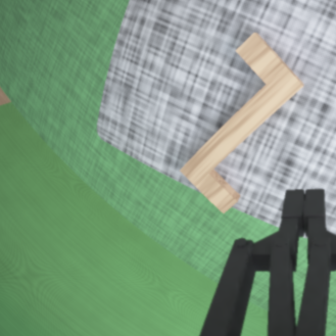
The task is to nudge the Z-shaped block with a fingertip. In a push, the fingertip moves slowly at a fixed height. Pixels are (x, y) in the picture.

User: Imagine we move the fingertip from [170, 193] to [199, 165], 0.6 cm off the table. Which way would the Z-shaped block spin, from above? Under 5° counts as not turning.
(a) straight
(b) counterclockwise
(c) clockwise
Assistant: a
